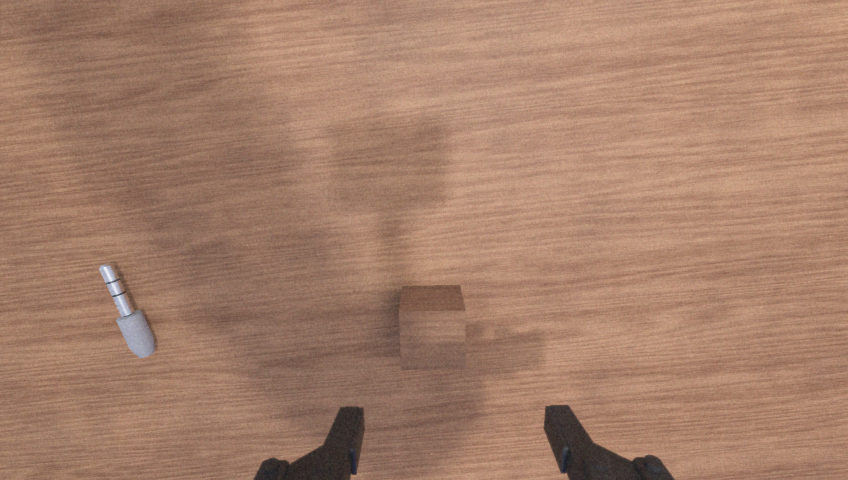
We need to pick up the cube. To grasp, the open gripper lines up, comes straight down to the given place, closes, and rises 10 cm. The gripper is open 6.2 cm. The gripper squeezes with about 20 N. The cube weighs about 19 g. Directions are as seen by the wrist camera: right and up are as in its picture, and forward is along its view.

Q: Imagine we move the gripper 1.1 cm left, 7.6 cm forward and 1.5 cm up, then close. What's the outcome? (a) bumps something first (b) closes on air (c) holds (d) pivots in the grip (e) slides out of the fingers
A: c

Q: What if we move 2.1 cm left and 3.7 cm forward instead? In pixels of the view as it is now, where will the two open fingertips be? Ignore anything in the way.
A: (327, 381) and (470, 380)

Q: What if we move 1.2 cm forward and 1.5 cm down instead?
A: (368, 444) and (535, 442)

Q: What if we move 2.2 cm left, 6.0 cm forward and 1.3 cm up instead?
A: (336, 338) and (463, 337)

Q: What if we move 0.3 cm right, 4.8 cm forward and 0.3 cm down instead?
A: (385, 379) and (520, 378)
